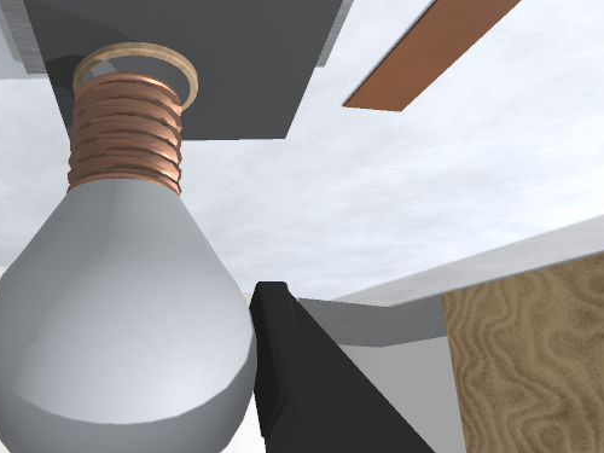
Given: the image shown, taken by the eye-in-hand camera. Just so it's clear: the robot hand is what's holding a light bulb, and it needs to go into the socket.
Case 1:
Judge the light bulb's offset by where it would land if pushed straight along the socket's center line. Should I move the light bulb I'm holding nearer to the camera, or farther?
I should move it farther.
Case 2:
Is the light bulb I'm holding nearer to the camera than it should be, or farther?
It's nearer than it should be.
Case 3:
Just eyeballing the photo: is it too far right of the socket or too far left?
It's too far left.
